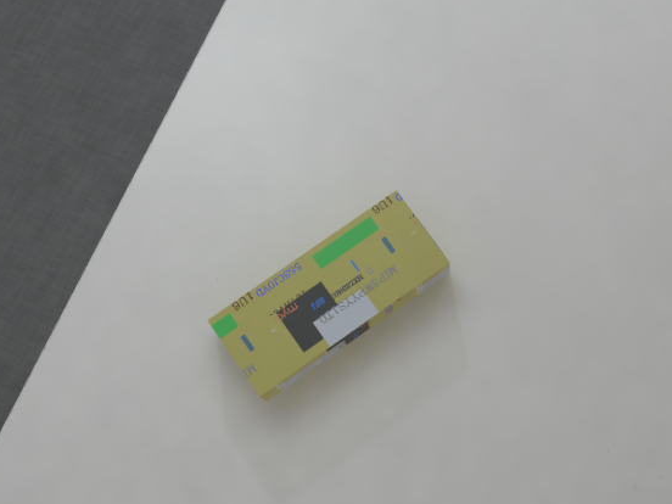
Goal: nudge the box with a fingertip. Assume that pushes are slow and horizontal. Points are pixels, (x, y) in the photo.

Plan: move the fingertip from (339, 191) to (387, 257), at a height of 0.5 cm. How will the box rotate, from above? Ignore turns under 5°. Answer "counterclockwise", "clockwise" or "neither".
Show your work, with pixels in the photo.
In the photo, it goes mostly down.
The center of mass is at (331, 295).
The push's line passes right of the center of mass.
Pushing down, right of the center of mass, turns it clockwise.
Answer: clockwise
